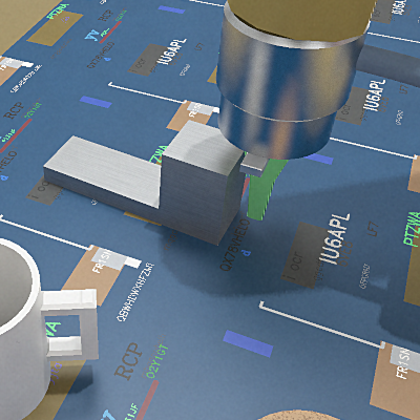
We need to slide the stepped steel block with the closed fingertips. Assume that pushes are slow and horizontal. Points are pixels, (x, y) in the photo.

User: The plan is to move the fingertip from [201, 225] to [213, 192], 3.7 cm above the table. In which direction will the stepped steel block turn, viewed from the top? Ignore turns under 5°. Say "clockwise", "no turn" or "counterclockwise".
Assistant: counterclockwise
